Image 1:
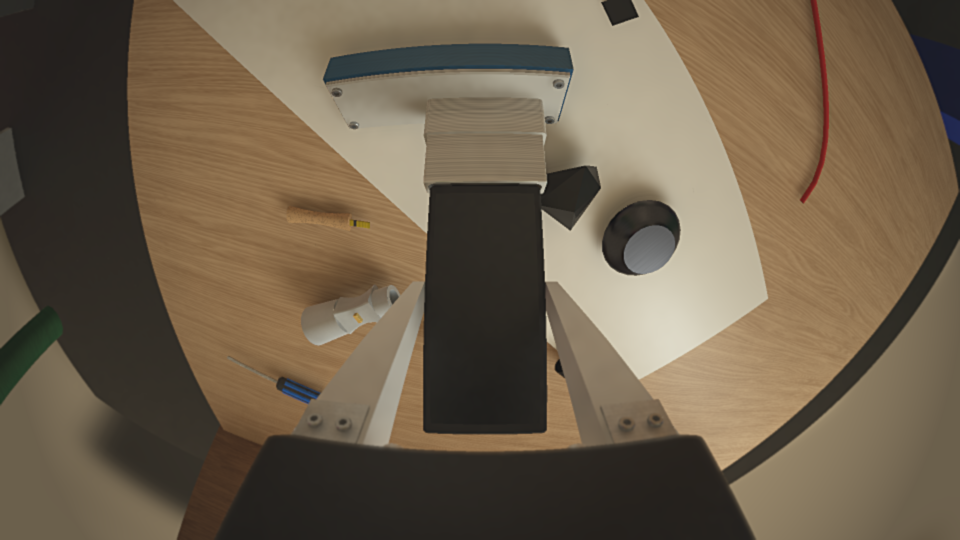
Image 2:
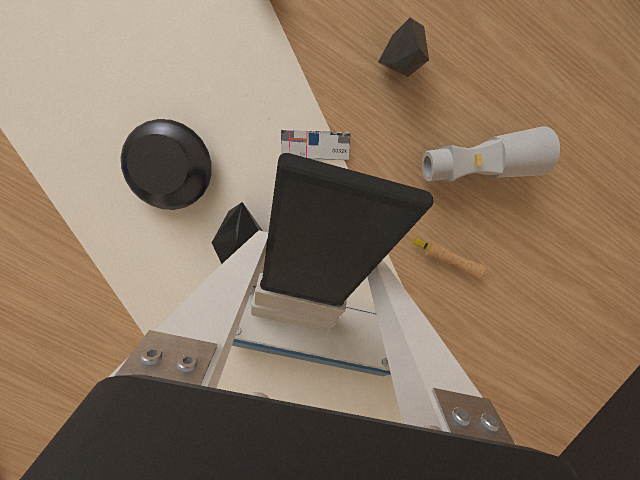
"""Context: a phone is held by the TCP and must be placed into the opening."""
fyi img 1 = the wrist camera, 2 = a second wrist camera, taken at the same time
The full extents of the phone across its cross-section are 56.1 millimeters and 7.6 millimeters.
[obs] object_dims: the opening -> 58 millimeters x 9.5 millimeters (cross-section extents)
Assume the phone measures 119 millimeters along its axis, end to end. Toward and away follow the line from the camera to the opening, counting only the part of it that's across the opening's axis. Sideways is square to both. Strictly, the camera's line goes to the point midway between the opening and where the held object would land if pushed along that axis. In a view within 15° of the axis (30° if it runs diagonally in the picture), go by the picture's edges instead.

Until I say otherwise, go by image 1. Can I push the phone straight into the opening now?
Yes. It's lined up and straight, so guide it straight in.
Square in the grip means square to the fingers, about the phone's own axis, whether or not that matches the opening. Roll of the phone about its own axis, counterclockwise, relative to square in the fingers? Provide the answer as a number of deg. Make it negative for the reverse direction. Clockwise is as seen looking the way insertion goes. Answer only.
0
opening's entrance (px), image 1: (485, 187)
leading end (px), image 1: (485, 187)
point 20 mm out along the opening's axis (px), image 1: (485, 223)
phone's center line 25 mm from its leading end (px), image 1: (485, 233)
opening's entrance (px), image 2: (302, 292)
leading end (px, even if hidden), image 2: (302, 292)
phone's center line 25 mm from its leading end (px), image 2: (309, 278)
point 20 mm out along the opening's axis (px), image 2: (308, 281)
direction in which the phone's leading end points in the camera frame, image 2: [-0.21, 0.47, 0.86]
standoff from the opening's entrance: 0 mm
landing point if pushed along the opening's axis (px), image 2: (302, 292)
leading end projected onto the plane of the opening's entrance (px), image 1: (485, 187)
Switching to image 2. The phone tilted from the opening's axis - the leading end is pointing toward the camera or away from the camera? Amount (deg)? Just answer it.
0°
